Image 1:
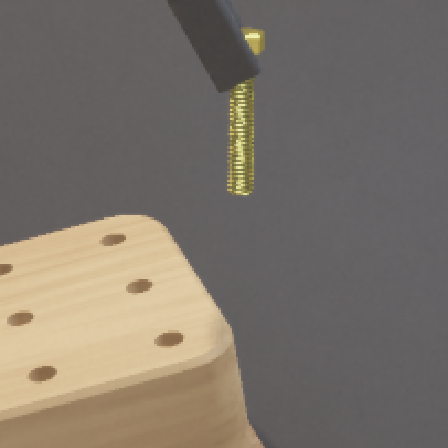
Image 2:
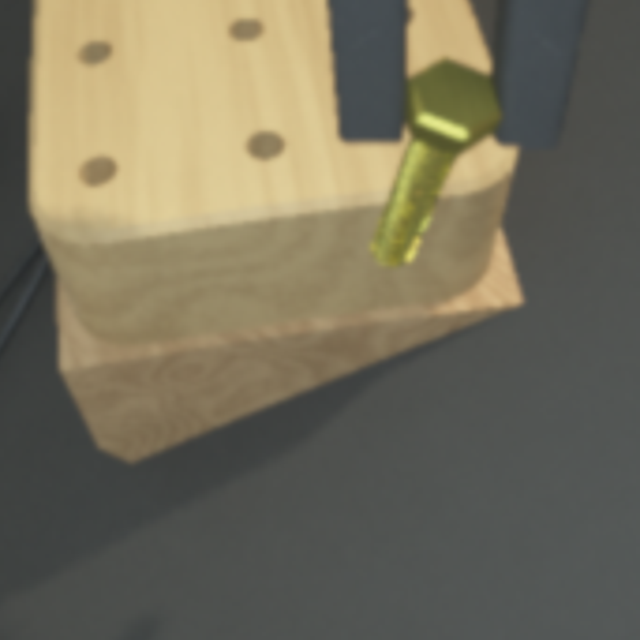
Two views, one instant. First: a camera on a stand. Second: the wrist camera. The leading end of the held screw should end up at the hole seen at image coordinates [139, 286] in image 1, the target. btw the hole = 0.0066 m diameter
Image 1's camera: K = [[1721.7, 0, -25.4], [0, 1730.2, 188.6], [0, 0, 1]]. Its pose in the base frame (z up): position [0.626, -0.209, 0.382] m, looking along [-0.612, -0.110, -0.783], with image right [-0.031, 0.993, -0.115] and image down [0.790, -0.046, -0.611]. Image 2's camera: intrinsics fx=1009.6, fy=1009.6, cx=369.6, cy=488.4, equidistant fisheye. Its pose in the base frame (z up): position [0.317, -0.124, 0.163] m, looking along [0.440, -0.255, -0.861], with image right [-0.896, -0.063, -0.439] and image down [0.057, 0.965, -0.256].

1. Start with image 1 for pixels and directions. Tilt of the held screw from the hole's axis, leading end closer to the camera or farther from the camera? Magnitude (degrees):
closer, 7°

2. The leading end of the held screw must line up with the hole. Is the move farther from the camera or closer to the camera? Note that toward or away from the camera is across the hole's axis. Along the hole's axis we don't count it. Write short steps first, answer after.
Image 1: leading end at [240, 192], hole at [139, 286]
Image 2: leading end at [391, 249], hole at [265, 145]
Let g be the gap along the axis, d the offset away from image 1's camera, and s the offset to the right in image 1
s ≈ 27.4 mm
In image 1 it looks 17.3 mm out along the axis: 0.89 g + 0.46 d - 0.02 s = 17.3
In image 2 it looks 16.1 mm across the axis (right is positive): 0.99 d - 0.13 s = 16.1
Solving: g = 9.8 mm, d = 19.9 mm
Final answer: closer

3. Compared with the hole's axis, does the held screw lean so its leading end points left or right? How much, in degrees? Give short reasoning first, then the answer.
Leading end at [240, 192]
30 mm back along its center line: [242, 69]
If it were straight, that would be at [221, 76]
The difference has a component of 22.3 px right
At about 4.34 px/mm, that's 22.3 / 4.34 = 5.1 mm
Its rear end leans asin(5.1 / 30) = 10° that way, so its leading end points left
Final answer: left, 10°
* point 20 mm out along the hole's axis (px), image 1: [123, 209]
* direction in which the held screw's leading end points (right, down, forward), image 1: [0.04, 0.96, 0.29]
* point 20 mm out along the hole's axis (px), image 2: [258, 56]
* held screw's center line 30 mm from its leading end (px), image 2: [438, 136]
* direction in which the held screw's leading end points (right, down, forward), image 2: [-0.15, 0.20, 0.97]
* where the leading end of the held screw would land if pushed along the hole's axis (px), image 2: [388, 287]
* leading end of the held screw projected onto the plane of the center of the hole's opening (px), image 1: [247, 228]
